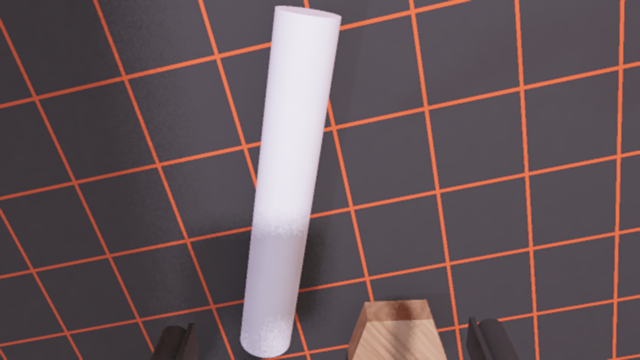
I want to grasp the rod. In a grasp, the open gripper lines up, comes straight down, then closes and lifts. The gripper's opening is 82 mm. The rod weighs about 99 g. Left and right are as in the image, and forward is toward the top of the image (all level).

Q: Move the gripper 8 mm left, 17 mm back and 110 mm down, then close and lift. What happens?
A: It's held firmly, and lifts cleanly.
